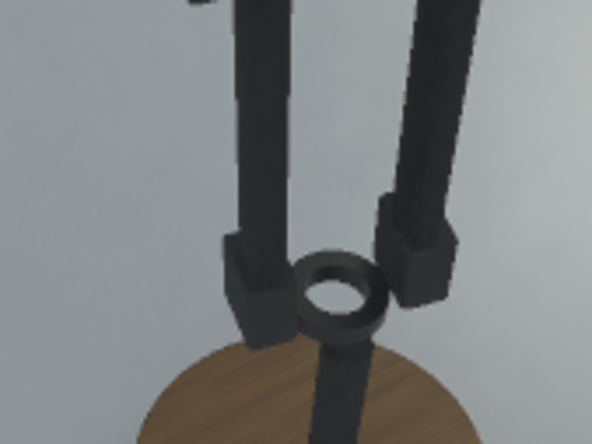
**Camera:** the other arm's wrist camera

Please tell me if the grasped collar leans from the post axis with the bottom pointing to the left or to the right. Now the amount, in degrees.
Left, 2.3°

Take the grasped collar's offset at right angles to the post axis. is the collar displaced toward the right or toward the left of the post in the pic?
toward the left

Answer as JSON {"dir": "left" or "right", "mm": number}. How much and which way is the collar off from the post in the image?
{"dir": "left", "mm": 3.8}
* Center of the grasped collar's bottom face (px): [333, 304]
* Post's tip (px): [348, 339]
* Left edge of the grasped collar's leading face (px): [281, 296]
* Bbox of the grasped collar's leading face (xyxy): [281, 266, 387, 345]
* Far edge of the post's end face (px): [350, 324]
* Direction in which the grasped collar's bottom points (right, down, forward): [-0.03, 0.53, 0.84]
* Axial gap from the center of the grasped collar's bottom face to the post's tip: 8.7 mm
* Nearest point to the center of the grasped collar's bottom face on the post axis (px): [352, 311]
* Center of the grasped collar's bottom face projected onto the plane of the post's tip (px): [330, 332]
